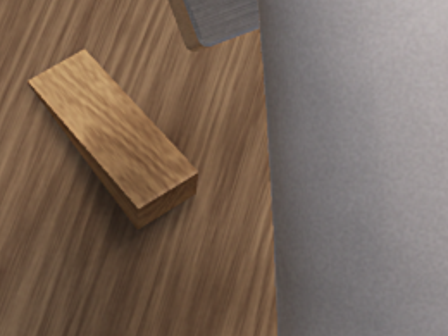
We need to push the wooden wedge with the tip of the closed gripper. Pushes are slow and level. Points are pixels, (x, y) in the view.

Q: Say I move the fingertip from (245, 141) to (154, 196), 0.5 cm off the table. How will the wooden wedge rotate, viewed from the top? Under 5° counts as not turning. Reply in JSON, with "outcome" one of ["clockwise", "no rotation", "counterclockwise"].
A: {"outcome": "clockwise"}
